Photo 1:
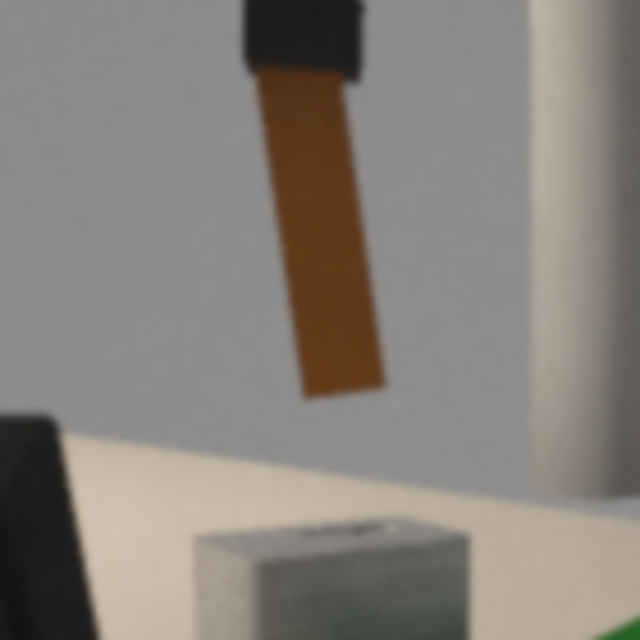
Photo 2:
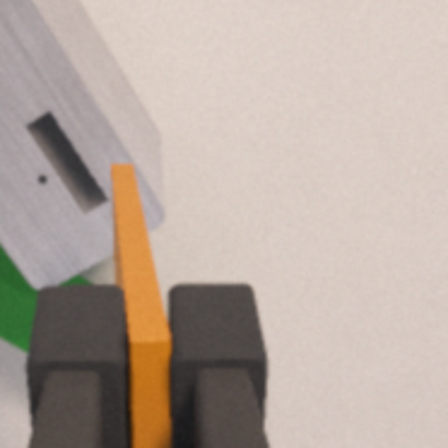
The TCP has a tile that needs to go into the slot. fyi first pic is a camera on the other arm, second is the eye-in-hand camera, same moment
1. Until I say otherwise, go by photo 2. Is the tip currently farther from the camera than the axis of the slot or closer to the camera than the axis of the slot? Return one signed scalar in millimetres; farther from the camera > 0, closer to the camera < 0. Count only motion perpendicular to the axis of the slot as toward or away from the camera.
-1.8
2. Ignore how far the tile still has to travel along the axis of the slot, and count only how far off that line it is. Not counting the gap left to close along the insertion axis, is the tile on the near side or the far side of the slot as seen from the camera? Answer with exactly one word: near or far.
near
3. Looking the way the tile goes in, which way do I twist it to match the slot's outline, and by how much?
Counterclockwise, 30°
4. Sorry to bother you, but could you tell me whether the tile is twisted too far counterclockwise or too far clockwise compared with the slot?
Clockwise
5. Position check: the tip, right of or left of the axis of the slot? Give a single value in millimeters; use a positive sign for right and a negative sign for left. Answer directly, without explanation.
11.5
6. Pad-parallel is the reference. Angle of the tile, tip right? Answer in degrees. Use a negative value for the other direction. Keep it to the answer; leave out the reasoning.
-3
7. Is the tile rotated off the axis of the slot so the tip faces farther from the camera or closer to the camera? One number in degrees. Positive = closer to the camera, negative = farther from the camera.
-9
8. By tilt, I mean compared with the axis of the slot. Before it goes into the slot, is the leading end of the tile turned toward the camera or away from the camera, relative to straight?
away
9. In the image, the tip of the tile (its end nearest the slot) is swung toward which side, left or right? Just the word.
left
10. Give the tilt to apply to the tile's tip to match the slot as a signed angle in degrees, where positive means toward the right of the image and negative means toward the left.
+2°
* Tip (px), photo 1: (345, 394)
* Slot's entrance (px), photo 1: (346, 529)
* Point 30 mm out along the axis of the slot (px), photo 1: (345, 398)
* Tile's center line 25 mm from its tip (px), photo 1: (329, 287)
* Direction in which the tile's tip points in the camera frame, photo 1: [0.14, 0.98, 0.12]
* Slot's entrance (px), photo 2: (67, 164)
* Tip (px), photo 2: (123, 218)
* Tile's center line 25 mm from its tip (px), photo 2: (128, 257)
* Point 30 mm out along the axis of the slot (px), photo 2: (57, 220)
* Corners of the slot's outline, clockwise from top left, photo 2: (24, 126), (50, 110), (109, 200), (84, 215)
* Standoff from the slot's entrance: 30.0 mm
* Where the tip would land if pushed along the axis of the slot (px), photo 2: (125, 162)
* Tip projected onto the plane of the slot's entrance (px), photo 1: (345, 521)
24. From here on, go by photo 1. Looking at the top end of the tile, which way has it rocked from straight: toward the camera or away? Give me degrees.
Away from the camera, 3°
